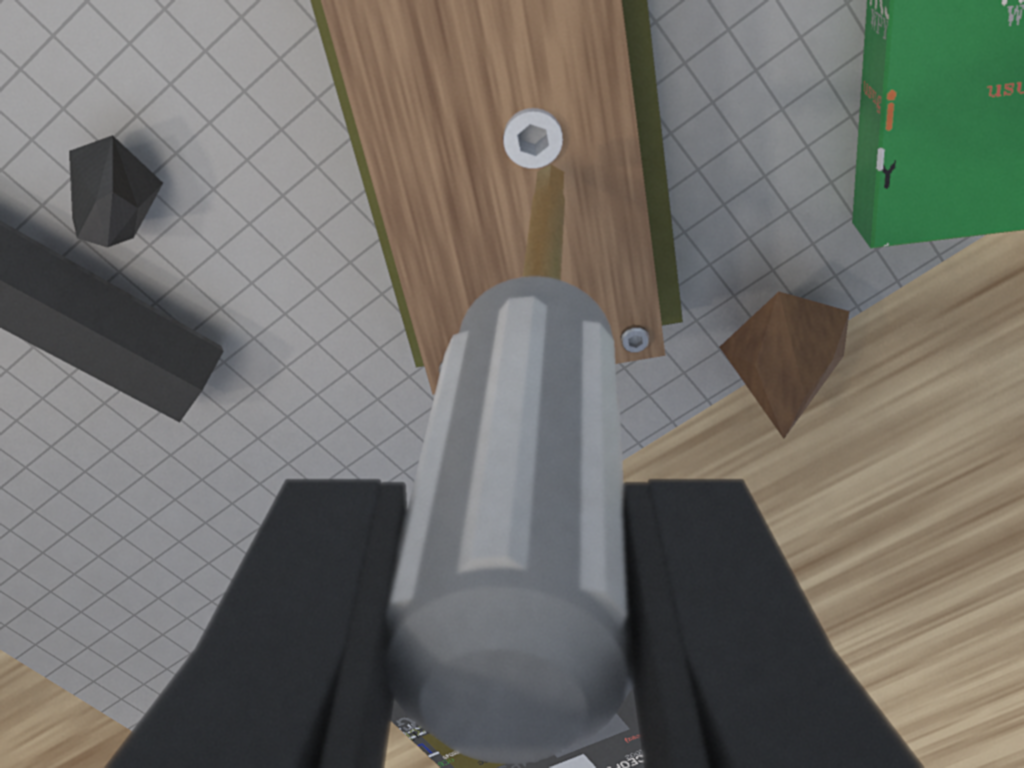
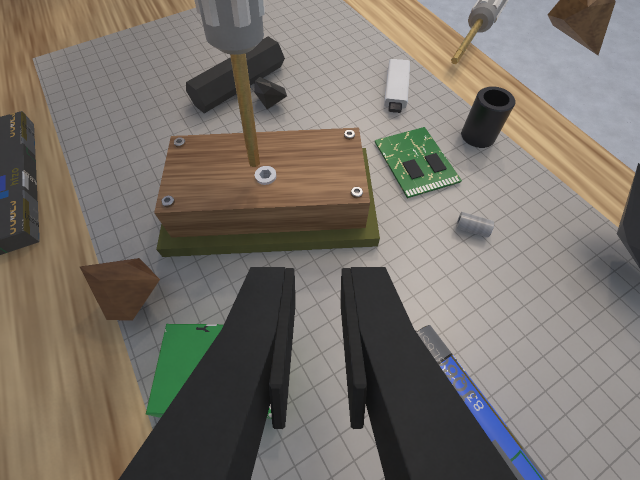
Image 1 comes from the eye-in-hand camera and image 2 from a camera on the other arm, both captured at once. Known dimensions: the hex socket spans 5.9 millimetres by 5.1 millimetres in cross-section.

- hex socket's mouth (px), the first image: (533, 140)
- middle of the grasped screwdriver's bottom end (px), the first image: (550, 178)
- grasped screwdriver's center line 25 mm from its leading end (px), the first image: (545, 239)
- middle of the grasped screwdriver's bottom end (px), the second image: (254, 163)
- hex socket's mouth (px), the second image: (265, 174)
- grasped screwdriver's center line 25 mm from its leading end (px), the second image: (247, 116)
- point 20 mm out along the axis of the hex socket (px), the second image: (258, 143)
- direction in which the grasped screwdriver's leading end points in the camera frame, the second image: [-0.03, 0.58, 0.81]
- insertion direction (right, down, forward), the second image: [0.01, 0.52, 0.86]
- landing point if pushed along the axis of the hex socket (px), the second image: (257, 177)
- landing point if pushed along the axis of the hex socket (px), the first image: (547, 157)
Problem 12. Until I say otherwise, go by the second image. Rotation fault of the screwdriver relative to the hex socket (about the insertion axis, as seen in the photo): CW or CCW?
CW
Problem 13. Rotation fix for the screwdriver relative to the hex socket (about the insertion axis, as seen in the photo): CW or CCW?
CCW
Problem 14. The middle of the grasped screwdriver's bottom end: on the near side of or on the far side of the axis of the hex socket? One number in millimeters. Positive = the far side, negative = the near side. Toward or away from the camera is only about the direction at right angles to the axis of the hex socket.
-1.3
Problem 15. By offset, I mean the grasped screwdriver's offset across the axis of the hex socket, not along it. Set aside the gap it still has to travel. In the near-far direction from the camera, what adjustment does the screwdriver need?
Move it farther from the camera.
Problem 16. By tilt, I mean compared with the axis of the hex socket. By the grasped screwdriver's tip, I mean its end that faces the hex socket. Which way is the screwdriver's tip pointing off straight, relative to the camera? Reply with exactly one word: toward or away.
toward
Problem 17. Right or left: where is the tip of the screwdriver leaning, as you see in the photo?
left
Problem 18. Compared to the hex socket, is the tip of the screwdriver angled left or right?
Left.
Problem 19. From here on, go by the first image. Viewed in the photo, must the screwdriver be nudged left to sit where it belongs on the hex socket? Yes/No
Yes
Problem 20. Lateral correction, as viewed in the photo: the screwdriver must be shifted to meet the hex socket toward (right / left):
Left
